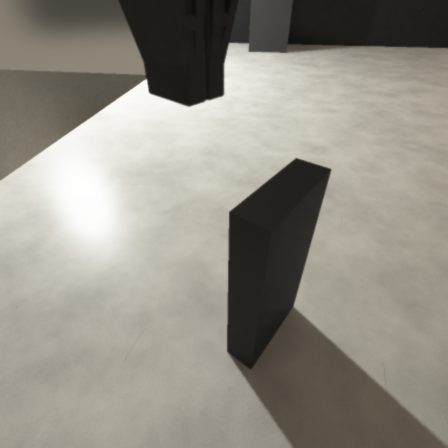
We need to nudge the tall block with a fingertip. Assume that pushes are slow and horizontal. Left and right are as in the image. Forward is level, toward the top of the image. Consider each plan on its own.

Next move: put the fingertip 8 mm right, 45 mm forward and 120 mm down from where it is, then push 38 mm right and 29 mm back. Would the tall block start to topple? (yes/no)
yes

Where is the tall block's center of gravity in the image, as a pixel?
(271, 274)

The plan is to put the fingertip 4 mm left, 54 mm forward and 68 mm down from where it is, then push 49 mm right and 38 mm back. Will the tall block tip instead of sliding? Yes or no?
Yes

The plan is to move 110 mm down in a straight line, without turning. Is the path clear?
No

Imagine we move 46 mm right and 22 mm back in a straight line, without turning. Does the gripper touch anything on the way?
No.
